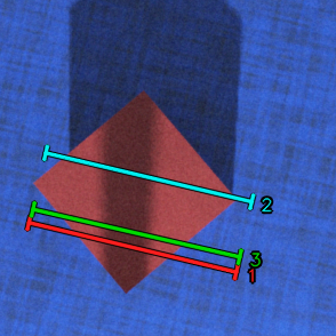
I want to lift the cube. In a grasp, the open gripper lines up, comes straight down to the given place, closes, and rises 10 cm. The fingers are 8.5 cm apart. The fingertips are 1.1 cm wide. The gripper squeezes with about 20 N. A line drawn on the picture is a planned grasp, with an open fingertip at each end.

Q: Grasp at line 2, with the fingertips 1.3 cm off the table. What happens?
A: It's held firmly, and lifts cleanly.
